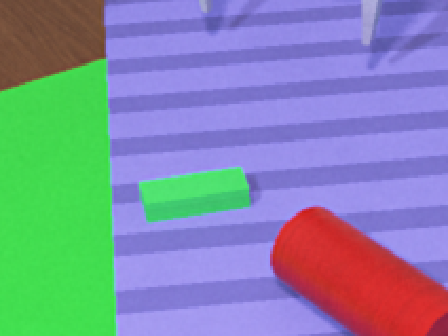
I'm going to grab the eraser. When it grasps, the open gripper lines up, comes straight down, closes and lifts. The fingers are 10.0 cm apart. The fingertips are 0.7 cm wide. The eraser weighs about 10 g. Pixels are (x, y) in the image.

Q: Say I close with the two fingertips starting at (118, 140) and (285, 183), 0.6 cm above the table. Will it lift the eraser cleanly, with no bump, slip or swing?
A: No.
